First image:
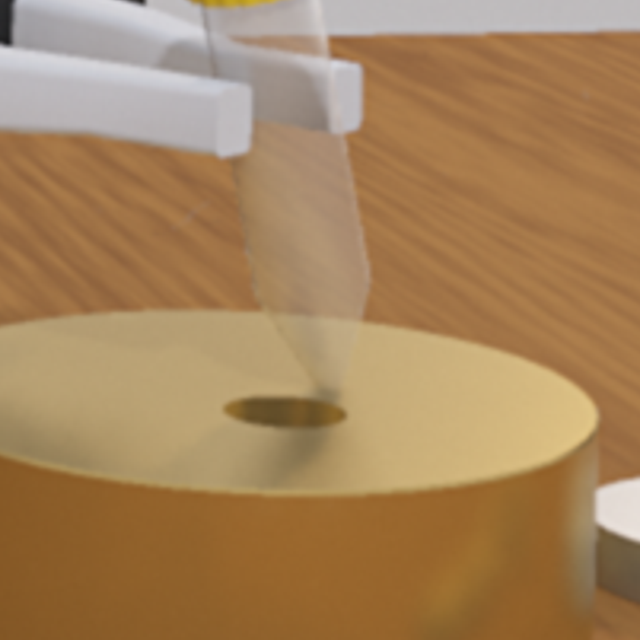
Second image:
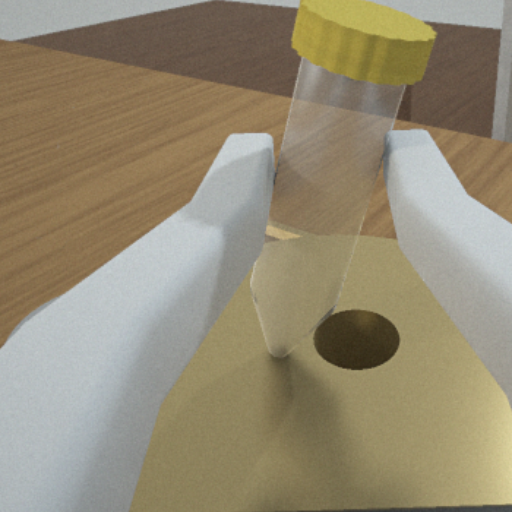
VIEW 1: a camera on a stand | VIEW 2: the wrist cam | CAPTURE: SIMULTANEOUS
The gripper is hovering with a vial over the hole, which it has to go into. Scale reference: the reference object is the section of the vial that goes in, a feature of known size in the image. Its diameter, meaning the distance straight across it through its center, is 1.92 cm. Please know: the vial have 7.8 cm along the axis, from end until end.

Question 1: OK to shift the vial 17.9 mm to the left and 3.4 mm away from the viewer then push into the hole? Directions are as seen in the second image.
No. That move goes the wrong way. Swing the vial's upper end 14° to the left and 4° away from the viewer, pivoting on its lower end. Move the vial 17.9 mm to the right and 3.4 mm away from the viewer. Then slide it straight in.
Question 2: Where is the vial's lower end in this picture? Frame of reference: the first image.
(330, 383)
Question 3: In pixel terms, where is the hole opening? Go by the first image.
(285, 411)
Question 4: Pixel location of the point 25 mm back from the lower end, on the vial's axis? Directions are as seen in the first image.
(304, 244)
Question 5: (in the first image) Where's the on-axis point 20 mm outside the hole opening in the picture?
(288, 290)
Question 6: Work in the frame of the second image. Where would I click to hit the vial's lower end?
(278, 349)
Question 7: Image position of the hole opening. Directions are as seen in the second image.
(356, 337)
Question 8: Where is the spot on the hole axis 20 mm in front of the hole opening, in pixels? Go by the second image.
(356, 265)
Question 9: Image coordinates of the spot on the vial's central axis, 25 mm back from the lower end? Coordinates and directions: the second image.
(302, 262)
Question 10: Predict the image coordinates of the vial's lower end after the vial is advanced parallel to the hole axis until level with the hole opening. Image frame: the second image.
(278, 351)
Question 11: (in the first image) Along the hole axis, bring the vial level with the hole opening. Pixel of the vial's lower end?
(330, 388)
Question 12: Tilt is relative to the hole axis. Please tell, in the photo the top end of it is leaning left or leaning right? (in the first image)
left
